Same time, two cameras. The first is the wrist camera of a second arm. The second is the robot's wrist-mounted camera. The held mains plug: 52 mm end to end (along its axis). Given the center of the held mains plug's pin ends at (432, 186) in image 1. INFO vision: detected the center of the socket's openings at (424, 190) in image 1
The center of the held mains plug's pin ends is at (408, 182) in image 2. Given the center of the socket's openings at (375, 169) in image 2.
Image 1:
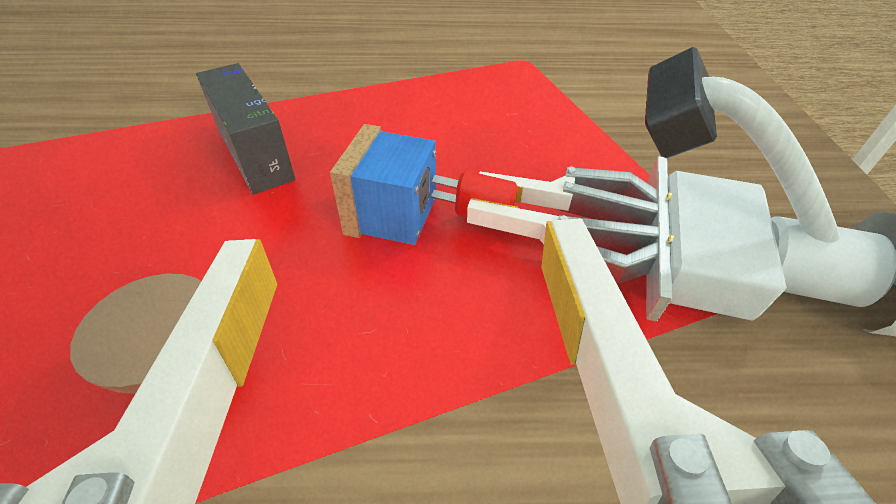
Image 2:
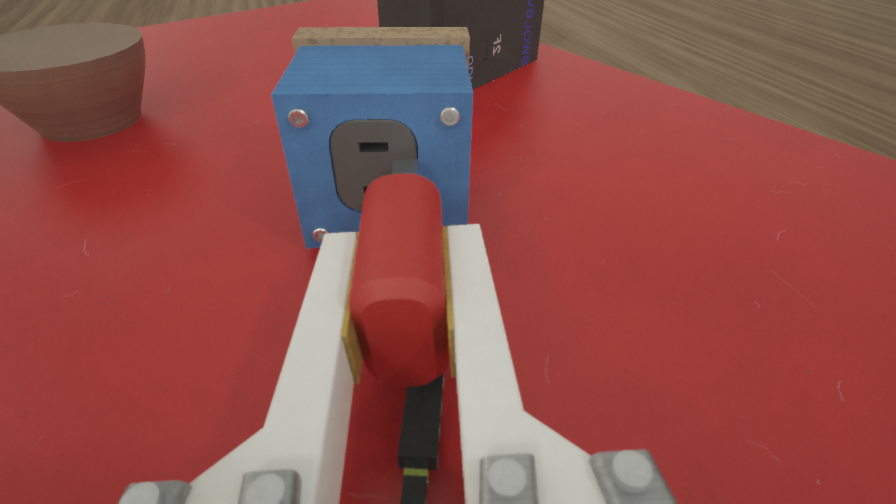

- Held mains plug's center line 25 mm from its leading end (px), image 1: (470, 195)
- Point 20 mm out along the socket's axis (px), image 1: (456, 196)
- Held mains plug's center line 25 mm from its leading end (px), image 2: (405, 247)
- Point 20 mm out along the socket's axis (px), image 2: (369, 213)
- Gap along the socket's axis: 0.0023 m
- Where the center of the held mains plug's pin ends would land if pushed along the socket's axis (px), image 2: (408, 177)
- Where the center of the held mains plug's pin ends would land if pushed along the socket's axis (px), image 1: (428, 185)
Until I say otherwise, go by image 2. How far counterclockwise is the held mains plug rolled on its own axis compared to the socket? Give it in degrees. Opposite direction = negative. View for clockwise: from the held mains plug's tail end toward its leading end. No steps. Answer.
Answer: +3
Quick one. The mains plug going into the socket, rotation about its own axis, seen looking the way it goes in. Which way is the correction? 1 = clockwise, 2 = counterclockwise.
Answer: 1
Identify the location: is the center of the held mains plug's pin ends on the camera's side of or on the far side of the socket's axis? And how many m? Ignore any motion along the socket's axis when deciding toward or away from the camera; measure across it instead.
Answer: 0.0015 m to the far side
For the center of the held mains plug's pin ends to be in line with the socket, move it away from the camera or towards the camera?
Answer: Towards
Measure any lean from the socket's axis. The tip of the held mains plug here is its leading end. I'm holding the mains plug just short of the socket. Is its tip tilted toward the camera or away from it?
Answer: Toward the camera.
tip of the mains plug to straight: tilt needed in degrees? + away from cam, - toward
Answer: +3°
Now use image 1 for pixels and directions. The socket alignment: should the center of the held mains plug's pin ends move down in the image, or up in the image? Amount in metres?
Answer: 0.0035 m down
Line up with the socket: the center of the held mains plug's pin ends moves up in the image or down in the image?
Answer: Down
